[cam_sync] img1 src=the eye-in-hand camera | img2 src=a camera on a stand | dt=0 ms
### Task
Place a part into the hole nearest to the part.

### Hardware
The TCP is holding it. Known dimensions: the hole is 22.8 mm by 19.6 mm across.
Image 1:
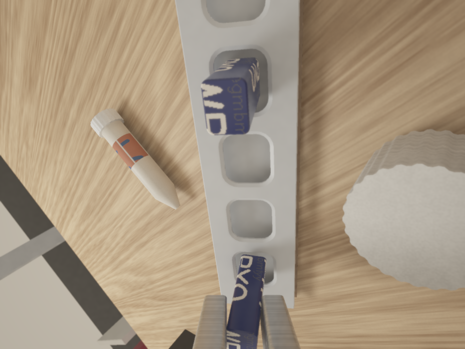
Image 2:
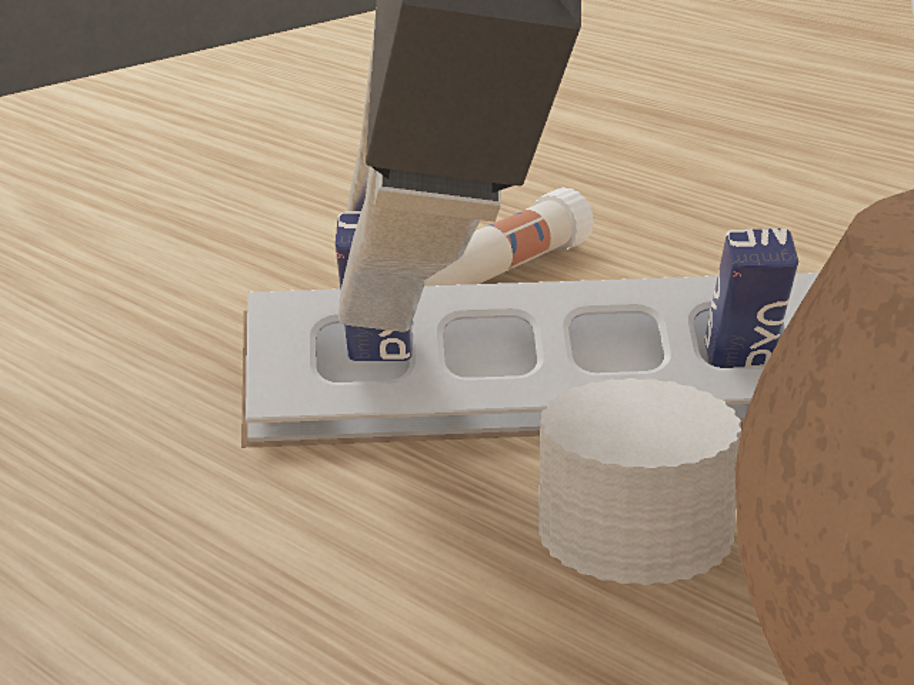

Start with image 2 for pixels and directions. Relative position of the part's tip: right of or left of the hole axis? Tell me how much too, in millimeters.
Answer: right, 4.6 mm
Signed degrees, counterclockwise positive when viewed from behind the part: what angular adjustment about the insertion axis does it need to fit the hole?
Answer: +5.4
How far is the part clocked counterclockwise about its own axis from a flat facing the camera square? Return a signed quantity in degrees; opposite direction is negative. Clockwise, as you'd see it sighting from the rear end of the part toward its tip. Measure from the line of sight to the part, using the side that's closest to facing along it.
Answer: -7.3
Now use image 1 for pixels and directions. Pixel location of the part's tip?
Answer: (253, 265)
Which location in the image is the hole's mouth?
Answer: (254, 269)
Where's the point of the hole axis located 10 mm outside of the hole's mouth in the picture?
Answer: (252, 285)
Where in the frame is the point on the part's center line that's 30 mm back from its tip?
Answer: (244, 321)
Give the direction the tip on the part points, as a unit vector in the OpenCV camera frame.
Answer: [0.18, -0.52, 0.83]
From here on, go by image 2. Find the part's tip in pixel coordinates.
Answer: (381, 343)
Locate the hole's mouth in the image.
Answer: (362, 348)
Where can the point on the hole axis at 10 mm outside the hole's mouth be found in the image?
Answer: (361, 321)
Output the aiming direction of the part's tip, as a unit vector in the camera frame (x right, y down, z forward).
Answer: [0.03, 0.67, 0.75]
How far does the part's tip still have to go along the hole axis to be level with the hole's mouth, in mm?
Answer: 1.6 mm
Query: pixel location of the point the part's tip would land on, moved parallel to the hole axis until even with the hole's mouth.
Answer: (381, 347)
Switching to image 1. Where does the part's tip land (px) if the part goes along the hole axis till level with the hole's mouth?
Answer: (253, 263)
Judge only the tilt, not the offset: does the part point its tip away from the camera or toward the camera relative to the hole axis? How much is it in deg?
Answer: toward, 3.1 degrees
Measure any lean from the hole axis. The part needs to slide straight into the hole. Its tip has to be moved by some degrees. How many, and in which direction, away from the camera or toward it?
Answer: 3.1 degrees, away from the camera.
